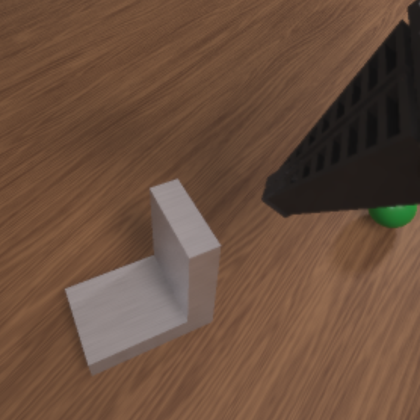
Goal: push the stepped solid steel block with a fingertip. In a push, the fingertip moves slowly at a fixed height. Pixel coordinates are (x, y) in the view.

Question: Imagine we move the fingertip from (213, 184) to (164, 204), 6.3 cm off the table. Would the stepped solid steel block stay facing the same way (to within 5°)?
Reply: No.
